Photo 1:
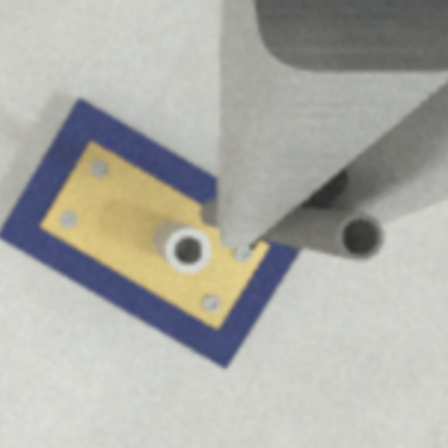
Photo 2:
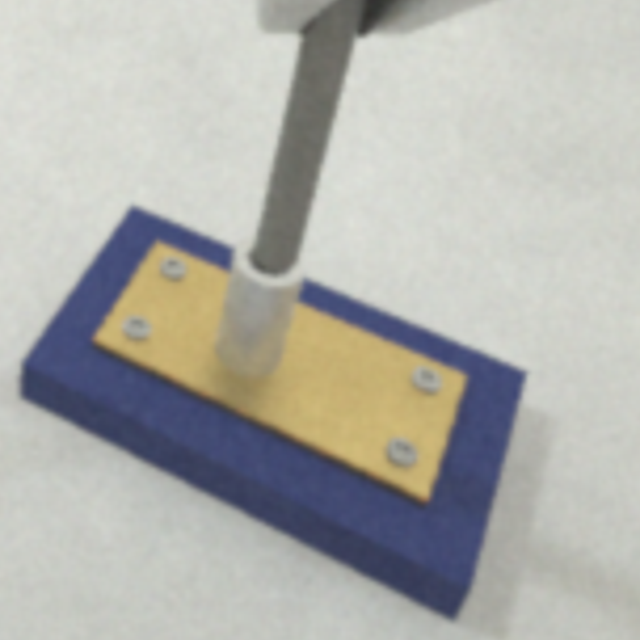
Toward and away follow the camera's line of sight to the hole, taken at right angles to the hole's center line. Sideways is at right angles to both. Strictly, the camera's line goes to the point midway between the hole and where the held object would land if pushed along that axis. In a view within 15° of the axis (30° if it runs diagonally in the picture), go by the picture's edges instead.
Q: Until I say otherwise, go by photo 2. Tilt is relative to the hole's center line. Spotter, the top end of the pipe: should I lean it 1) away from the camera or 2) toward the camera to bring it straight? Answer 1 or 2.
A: 1
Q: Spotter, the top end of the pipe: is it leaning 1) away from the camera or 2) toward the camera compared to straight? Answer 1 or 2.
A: 2
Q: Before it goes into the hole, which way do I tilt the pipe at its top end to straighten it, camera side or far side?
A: Far side
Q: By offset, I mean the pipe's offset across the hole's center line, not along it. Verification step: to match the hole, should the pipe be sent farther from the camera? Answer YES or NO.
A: YES
